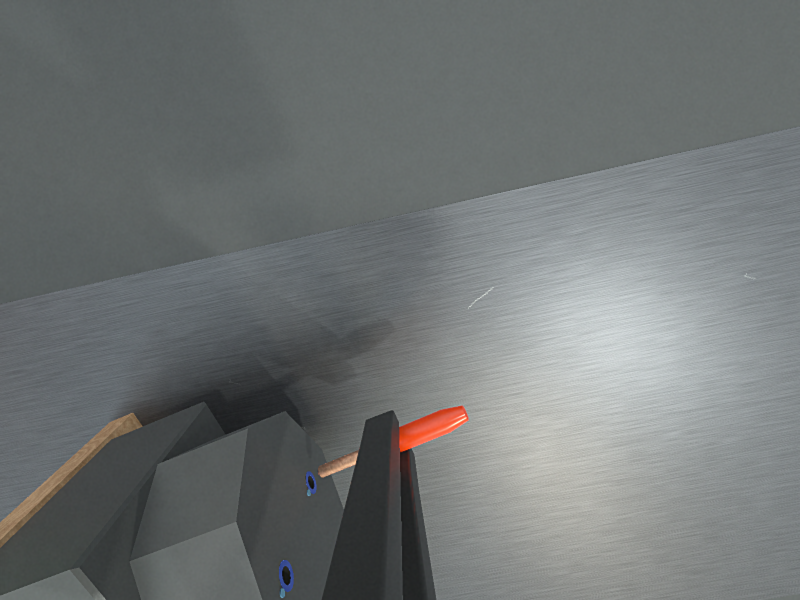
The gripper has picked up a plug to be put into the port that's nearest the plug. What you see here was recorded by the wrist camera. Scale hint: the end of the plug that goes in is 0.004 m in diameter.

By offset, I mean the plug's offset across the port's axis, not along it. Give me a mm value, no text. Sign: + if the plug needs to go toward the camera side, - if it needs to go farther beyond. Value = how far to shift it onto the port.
1.7
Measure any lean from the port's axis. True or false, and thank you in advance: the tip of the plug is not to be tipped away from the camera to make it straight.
True
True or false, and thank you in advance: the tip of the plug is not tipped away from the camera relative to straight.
False
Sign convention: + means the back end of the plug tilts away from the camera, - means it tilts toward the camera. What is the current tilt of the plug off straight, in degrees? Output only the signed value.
-5
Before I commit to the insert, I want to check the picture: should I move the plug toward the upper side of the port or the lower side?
Move it toward the lower side in the picture.
